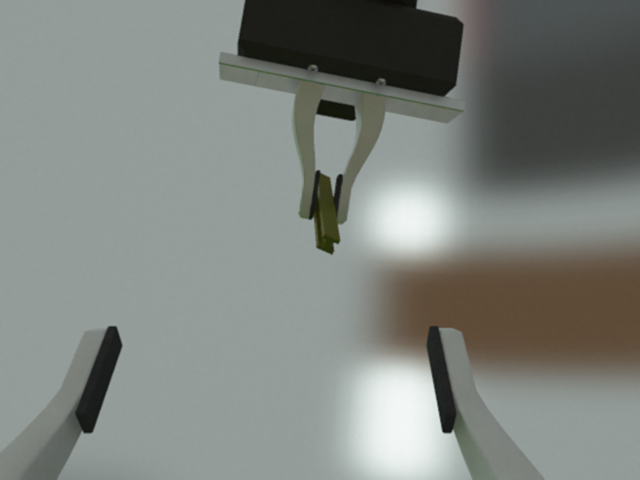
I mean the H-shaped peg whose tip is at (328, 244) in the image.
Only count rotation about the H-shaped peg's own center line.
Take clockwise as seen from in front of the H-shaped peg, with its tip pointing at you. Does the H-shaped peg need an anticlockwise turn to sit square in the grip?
Yes
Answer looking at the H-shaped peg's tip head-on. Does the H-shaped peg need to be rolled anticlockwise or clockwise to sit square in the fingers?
Anticlockwise
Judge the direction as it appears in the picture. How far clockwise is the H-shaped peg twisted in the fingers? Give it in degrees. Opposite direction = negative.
16
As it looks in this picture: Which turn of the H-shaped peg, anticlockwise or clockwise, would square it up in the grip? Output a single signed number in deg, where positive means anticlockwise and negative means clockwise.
16
